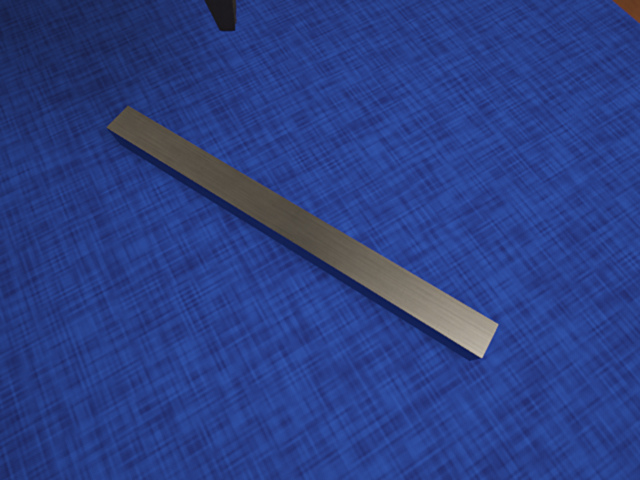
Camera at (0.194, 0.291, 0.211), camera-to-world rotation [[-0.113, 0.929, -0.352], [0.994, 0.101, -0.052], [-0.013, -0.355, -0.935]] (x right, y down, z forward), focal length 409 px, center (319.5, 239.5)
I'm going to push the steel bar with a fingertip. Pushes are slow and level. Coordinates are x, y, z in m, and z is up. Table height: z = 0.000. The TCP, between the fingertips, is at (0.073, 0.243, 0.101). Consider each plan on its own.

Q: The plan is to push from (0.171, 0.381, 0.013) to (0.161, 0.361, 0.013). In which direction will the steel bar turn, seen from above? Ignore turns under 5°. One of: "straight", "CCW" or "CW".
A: straight

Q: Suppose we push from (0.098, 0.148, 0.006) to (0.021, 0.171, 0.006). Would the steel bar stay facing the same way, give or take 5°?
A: No.

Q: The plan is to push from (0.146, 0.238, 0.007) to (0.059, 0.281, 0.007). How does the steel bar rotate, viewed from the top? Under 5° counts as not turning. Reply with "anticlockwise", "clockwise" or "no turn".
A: clockwise

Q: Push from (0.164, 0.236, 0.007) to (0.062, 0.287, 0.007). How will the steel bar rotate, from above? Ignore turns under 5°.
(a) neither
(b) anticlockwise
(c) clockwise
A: b

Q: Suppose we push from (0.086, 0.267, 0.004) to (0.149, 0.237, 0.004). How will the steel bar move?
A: It slides, and turns counterclockwise by about 25° (seen from above).

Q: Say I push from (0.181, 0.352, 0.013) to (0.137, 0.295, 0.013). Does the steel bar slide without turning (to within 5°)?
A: Yes

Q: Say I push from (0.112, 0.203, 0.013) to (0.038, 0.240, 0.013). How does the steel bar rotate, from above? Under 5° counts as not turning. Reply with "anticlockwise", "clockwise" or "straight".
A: clockwise

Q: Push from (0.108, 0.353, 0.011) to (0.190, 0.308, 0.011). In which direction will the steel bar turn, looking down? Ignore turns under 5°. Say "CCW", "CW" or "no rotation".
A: CW

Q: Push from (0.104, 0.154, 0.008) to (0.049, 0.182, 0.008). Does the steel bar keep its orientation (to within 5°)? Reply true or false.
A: false

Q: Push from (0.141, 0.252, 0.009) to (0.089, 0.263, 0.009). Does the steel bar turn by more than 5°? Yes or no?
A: No

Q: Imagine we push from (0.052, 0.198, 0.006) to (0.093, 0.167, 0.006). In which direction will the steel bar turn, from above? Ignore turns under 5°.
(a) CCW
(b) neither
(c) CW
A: a

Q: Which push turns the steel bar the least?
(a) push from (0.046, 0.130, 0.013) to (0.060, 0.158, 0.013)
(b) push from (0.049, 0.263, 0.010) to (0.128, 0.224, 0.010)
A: (a)
